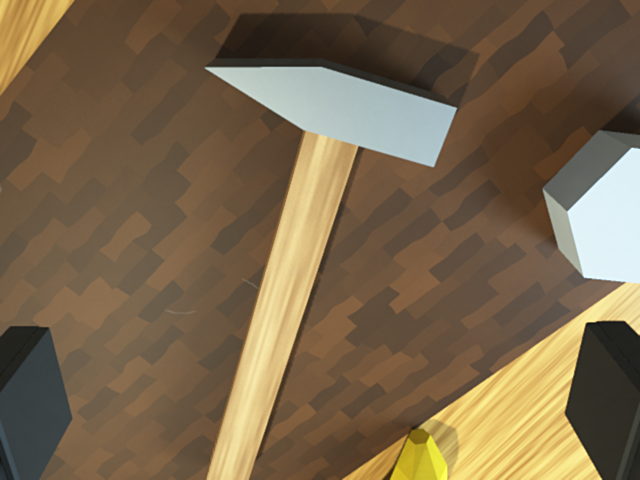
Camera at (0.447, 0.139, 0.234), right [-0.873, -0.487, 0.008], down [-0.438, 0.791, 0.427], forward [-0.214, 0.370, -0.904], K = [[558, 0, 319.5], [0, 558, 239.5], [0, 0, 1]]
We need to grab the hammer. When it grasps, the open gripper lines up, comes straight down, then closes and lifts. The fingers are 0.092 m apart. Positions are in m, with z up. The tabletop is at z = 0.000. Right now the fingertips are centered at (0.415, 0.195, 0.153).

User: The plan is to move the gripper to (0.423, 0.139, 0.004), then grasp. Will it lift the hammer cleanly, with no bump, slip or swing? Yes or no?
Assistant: No

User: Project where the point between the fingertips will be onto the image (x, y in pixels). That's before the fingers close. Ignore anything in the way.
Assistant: (368, 10)
